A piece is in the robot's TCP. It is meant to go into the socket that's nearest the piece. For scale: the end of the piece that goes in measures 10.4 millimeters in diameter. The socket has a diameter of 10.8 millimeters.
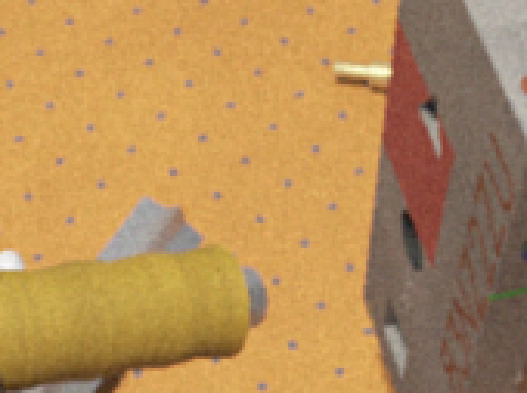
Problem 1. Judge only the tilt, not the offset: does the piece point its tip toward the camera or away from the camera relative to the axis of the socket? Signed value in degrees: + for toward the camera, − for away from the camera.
-21

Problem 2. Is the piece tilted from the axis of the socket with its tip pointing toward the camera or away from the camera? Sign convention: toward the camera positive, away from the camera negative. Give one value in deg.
-21

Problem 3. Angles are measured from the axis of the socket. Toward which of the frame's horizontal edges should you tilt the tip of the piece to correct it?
Toward the top edge

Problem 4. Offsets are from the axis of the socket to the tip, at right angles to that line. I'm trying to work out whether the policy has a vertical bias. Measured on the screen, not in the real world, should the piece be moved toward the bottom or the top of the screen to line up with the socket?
Top

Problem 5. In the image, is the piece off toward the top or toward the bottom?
Bottom
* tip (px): x=252, y=296
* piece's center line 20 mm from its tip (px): x=143, y=312
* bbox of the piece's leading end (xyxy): [238, 266, 267, 326]
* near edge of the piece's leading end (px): x=267, y=294
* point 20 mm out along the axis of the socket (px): x=297, y=266
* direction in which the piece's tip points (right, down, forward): [0.86, -0.13, 0.49]
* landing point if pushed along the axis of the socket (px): x=418, y=259
